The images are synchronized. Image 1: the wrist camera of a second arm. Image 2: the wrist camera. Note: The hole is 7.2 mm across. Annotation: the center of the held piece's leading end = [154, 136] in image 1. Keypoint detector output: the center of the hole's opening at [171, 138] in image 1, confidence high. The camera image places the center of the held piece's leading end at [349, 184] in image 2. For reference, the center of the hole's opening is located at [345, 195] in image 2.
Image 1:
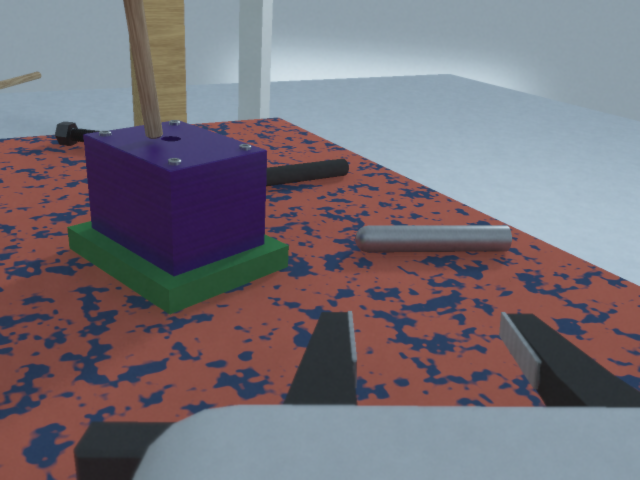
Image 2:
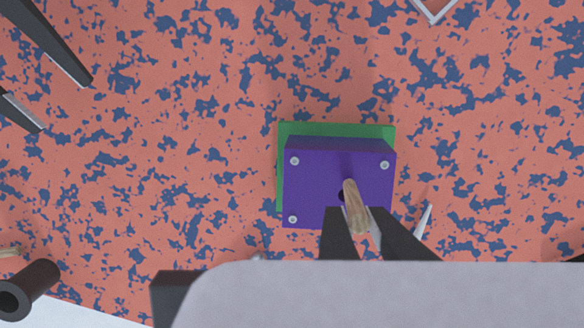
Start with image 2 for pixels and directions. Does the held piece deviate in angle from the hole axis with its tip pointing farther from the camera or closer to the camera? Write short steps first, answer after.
Tip at [349, 184]
50 mm back along its center line: [355, 207]
If it were straight, that would be at [362, 230]
The difference has a component of 23.0 px closer to the camera
At about 2.71 px/mm, that's 23.0 / 2.71 = 8.5 mm
Its back end leans asin(8.5 / 50) = 10° that way, so its tip points farther from the camera
=> farther
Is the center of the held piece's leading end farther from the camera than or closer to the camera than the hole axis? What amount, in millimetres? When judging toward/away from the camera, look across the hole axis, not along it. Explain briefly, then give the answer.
Image 2: tip at [349, 184], hole at [345, 195]
Image 1: tip at [154, 136], hole at [171, 138]
Let g be the gap along the axis, d the offset away from image 2's camera, and s the offset to the right in image 2
s ≈ 3.0 mm
In image 2 it looks -4.6 mm out along the axis: 0.35 g + 0.94 d - 0.02 s = -4.6
In image 1 it looks 0.7 mm out along the axis: 0.97 g + 0.21 d + 0.16 s = 0.7
Solving: g = 1.4 mm, d = -5.3 mm
=> 5.3 mm closer
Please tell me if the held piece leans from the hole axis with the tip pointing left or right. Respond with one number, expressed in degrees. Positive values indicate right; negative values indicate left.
0
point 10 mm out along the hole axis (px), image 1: [170, 111]
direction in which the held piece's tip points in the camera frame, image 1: [0.00, 0.84, 0.54]
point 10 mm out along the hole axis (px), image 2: [347, 202]
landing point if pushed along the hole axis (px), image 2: [348, 183]
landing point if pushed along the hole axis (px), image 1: [154, 140]
